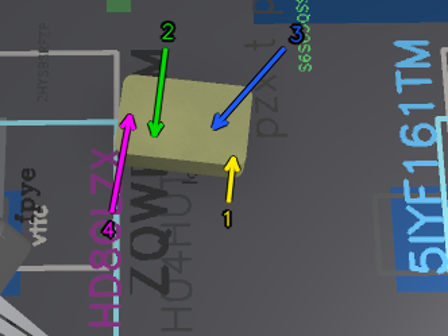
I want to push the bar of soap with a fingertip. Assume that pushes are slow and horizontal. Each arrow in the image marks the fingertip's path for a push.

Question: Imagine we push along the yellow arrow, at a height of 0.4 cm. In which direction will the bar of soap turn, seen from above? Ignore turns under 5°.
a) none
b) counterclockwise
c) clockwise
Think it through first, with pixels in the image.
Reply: The push goes from [228, 201] to [233, 158].
In the image, it goes mostly up.
The center of mass is at [183, 126]. Projected to the push's height, it's at [183, 131].
The push's line passes right of the center of mass.
Pushing up, right of the center of mass, turns it counterclockwise.
Answer: b
